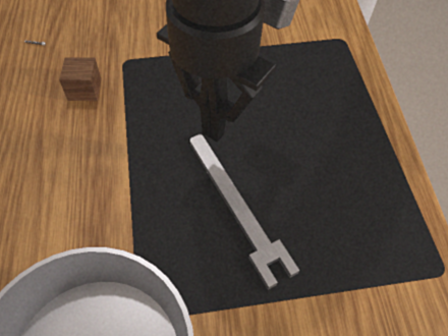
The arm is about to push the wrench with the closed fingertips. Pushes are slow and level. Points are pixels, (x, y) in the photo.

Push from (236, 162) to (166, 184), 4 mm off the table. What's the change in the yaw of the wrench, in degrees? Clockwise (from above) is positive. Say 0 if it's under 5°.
-34
